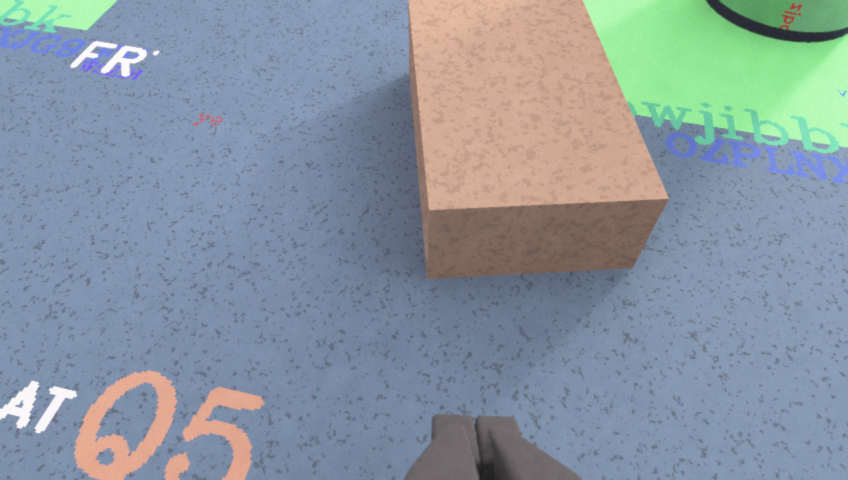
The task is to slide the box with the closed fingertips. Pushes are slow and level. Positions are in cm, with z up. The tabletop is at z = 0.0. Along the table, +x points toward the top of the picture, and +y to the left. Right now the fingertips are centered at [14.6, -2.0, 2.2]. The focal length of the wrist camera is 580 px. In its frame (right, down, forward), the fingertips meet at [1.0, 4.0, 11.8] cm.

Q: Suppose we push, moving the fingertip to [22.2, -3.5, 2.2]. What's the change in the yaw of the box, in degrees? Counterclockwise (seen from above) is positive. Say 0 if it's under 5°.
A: 0
